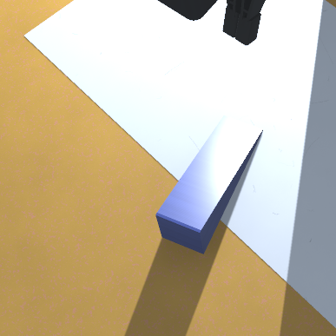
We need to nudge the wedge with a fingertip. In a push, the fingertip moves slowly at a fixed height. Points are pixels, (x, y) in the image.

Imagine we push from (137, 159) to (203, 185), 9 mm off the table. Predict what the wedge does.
It slides, and turns clockwise by about 25° (seen from above).
